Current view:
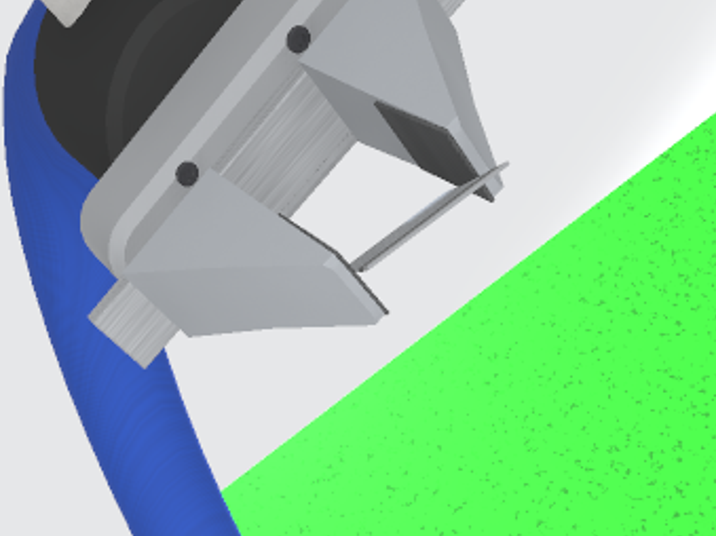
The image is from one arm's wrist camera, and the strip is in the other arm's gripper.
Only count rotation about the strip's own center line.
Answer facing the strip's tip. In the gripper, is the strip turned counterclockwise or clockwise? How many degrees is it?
clockwise, 12°
